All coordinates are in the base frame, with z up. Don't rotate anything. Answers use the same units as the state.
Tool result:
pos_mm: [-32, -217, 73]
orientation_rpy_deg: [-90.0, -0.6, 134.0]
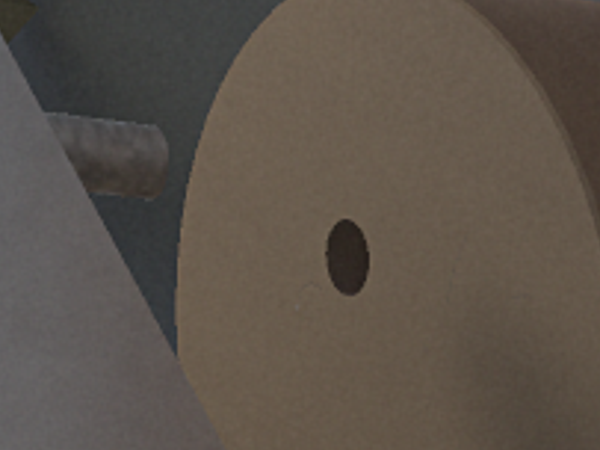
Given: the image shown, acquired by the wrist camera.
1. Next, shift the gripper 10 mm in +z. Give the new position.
[-32, -217, 83]

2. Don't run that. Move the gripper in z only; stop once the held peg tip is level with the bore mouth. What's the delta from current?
[0, 0, -18]
